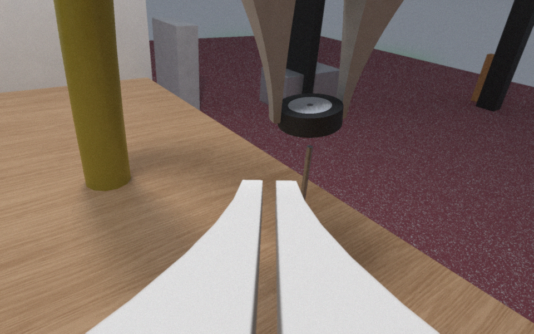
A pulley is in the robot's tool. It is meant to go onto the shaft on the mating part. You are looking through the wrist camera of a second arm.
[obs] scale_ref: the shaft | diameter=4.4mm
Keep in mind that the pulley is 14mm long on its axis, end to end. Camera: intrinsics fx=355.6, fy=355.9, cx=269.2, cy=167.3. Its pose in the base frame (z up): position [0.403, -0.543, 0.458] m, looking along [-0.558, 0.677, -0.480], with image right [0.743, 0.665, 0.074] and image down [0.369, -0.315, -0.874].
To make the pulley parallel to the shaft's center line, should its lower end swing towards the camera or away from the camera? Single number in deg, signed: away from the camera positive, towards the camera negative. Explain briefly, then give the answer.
If it were straight, the pulley would be seen about 69° from end-on
It's seen about 65° from end-on
Its upper end leans 69 - 65 = 4° towards the camera, so its lower end points away from the camera
Final answer: -4
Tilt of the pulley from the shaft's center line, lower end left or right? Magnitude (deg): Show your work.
Lower end at [309, 123]
10 mm back along its center line: [309, 110]
If it were straight, that would be at [311, 110]
The difference has a component of 1.6 px left
At about 1.44 px/mm, that's 1.6 / 1.44 = 1.1 mm
Its upper end leans asin(1.1 / 10) = 6° that way, so its lower end points right
Final answer: right, 6 degrees
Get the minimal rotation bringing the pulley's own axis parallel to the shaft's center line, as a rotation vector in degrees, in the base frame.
[-7, 3, 0]
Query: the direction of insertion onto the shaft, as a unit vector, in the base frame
[0.00, 0.00, -1.00]
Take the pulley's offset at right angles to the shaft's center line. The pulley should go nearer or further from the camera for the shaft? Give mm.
Nearer, 4.2 mm.
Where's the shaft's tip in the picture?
[310, 146]
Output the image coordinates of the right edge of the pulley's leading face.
[342, 124]
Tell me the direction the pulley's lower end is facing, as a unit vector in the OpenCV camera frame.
[0.05, 0.85, 0.53]
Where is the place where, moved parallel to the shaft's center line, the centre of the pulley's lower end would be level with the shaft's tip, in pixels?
[306, 143]
